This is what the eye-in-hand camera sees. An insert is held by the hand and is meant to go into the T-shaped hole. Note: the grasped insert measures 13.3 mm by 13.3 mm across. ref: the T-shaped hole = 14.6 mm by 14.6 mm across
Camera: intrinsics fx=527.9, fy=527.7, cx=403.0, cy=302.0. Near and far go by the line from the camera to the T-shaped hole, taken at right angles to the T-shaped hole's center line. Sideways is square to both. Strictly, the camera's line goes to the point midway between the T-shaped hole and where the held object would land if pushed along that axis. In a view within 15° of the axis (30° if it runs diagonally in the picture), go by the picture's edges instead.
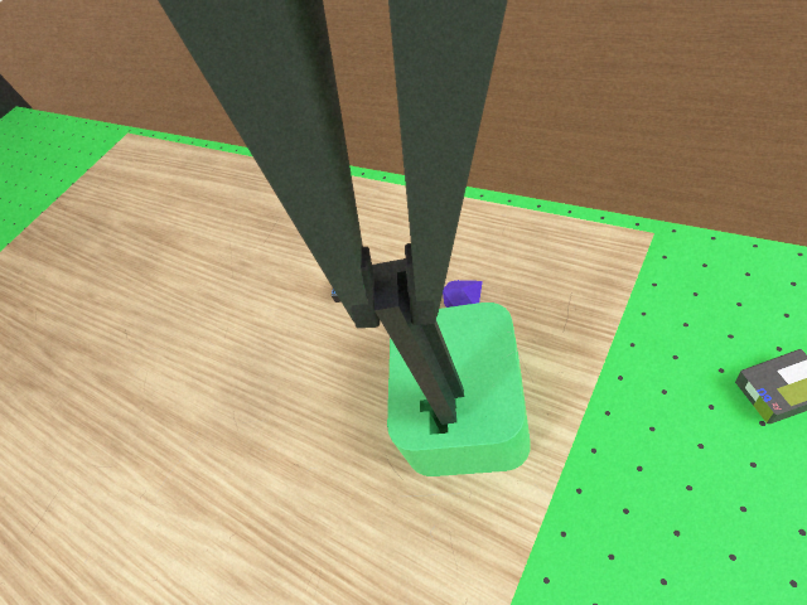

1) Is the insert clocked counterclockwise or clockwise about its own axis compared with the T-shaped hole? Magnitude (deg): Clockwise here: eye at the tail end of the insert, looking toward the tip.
2° counterclockwise
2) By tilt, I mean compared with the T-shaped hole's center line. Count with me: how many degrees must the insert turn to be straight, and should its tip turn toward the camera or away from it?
5 degrees, toward the camera.
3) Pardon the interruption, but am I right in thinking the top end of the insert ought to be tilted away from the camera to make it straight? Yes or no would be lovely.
Yes
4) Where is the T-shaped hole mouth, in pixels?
(438, 415)
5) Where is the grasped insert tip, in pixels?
(447, 406)
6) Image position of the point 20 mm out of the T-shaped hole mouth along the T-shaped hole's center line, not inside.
(426, 392)
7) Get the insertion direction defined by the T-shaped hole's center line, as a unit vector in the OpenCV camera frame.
[0.26, 0.57, 0.78]
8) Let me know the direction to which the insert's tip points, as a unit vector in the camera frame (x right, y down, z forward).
[0.24, 0.50, 0.83]
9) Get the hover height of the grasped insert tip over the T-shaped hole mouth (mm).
4.5
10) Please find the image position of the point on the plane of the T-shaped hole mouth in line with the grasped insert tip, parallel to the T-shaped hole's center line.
(450, 411)
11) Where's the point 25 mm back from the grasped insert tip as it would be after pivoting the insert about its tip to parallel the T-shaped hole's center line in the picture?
(433, 375)
